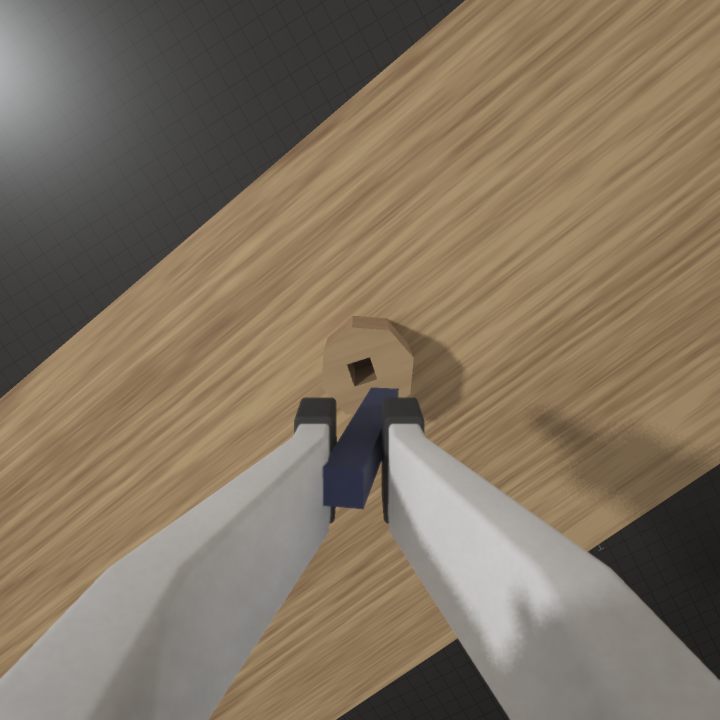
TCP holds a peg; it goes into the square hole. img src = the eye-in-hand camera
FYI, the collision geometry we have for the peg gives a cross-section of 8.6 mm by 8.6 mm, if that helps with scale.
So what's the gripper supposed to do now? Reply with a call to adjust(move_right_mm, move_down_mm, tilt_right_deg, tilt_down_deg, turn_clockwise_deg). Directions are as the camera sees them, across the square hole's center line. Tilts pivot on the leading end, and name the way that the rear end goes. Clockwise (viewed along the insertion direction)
adjust(-6.6, 5.0, 10, 1, -18)
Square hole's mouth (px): (362, 372)
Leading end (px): (384, 401)
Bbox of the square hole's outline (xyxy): [347, 357, 377, 386]
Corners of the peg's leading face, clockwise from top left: (371, 387), (398, 388), (398, 415), (371, 413)
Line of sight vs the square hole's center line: 14°
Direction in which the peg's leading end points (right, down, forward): [0.18, -0.20, 0.96]
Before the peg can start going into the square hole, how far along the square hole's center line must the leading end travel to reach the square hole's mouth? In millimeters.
Can't tell exactly when looking along the axis: about 39 to 64 mm. A side view would help.
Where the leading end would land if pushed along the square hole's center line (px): (378, 360)
